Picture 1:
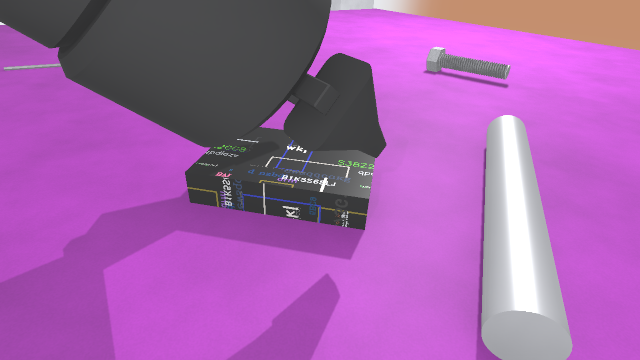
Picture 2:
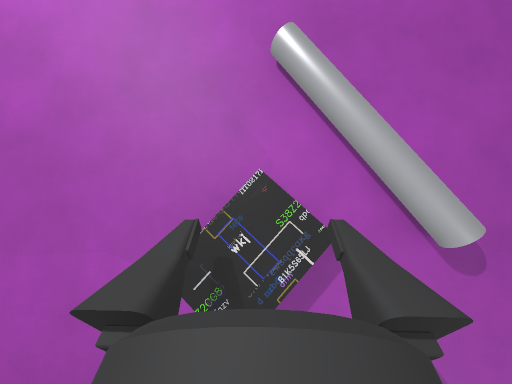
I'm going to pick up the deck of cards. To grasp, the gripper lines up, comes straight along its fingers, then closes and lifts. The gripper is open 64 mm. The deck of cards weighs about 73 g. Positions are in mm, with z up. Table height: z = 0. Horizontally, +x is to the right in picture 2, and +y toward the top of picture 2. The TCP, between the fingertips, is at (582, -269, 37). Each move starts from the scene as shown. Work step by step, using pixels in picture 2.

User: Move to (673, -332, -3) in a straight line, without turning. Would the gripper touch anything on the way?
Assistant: Path of the gripper's tip: (263, 223) to (406, 323)
Height above the table: 37 mm to -3 mm
After 49 mm, a finger hits the deck of cards at (272, 273).
Answer: Yes.

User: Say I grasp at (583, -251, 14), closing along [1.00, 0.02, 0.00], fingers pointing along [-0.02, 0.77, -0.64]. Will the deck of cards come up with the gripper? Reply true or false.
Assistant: Open fingertips: (214, 195) and (316, 192)
Their height above the table: 14 mm
Way in: clear.
The fingers overlap it by 9 mm from their tips.
They meet a corner or a slope.
That's too steep for friction to hold.
Answer: false
